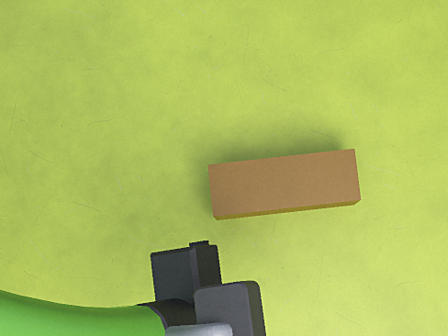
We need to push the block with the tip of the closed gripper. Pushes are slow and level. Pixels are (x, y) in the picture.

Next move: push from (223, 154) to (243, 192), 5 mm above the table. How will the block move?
It slides, and turns counterclockwise by about 25° (seen from above).
